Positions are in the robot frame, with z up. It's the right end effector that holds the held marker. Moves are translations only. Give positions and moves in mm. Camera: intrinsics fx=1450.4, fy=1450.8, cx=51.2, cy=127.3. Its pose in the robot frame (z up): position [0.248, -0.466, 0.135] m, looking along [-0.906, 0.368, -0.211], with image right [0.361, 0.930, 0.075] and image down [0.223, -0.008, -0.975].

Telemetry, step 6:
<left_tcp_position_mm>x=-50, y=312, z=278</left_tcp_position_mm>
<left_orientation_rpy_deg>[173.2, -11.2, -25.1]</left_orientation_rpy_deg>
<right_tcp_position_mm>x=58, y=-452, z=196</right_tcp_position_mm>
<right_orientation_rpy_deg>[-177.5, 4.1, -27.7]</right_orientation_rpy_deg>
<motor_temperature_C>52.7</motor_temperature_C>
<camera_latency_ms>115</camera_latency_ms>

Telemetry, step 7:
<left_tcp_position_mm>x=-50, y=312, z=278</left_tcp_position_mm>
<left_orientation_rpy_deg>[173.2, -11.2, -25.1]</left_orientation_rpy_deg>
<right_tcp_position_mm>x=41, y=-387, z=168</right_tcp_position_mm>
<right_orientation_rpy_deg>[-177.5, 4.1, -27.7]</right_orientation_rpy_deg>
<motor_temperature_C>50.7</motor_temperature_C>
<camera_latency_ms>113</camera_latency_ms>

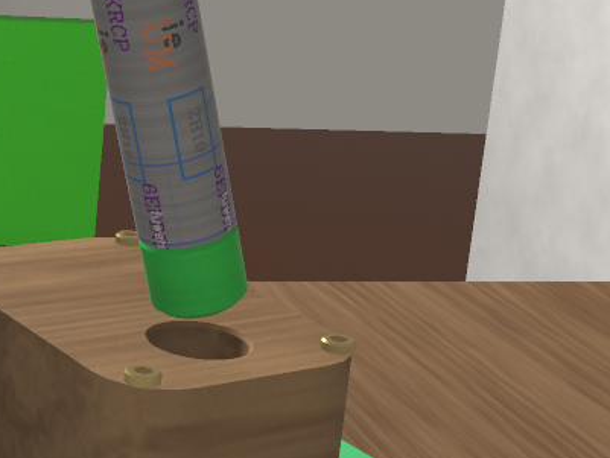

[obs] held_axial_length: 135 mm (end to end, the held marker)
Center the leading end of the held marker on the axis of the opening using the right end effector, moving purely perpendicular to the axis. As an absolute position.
x=40, y=-386, z=168
